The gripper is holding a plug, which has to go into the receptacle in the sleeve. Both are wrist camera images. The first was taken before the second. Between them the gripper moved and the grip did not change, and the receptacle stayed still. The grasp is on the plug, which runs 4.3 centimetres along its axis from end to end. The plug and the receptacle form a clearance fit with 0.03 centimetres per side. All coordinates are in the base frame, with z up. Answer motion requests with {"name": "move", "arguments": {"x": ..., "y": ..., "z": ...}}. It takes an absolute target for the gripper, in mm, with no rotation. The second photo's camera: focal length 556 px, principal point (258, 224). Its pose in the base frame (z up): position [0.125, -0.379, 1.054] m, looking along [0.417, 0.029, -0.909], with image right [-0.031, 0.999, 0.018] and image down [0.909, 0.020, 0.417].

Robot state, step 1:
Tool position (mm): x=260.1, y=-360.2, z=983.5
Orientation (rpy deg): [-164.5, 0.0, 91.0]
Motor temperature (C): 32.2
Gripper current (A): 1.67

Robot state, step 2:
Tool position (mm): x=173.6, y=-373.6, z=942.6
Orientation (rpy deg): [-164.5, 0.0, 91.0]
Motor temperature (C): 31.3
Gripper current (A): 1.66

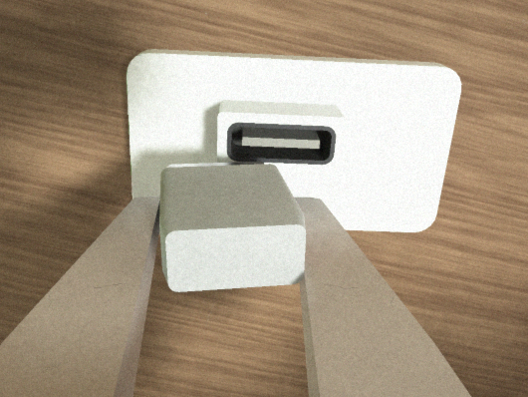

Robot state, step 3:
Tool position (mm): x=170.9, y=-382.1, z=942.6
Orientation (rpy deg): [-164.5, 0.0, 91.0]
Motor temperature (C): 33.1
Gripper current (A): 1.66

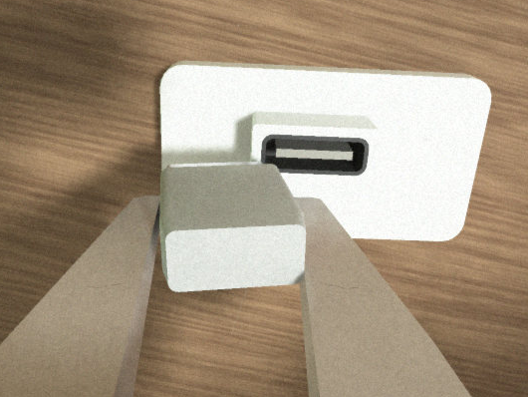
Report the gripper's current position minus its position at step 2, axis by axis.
x=-2.7, y=-8.5, z=0.0
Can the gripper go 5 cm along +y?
{"name": "move", "arguments": {"x": 170.9, "y": -332.1, "z": 942.6}}
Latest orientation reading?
[-164.5, 0.0, 91.0]
